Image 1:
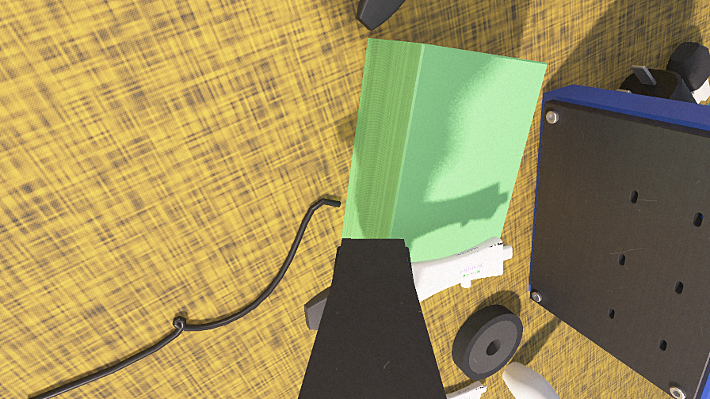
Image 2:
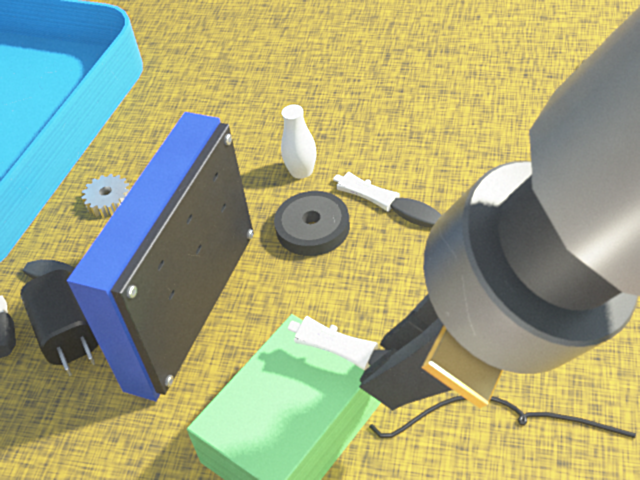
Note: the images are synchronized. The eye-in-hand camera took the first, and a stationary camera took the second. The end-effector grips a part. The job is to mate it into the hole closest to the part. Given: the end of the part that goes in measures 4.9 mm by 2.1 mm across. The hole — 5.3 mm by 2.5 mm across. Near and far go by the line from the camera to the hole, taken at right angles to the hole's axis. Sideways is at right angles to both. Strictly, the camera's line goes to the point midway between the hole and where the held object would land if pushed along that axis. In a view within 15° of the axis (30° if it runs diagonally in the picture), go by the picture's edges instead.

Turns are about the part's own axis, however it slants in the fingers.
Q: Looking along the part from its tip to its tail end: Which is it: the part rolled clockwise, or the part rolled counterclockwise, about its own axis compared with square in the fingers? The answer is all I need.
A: clockwise
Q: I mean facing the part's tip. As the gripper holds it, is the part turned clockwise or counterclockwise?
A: clockwise
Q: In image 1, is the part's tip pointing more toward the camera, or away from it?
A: away
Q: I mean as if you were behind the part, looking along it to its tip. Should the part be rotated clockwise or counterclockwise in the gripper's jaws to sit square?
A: clockwise
